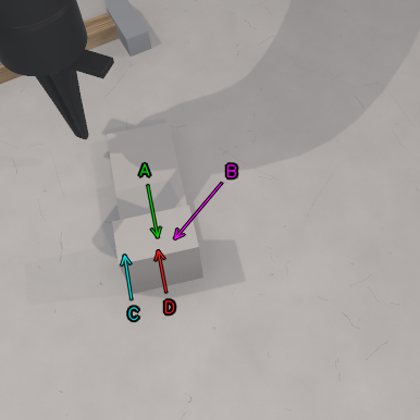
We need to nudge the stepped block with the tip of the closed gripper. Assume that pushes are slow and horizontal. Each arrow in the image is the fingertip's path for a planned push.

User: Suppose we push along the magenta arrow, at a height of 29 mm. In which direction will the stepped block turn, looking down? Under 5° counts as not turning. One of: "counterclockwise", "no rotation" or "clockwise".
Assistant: clockwise
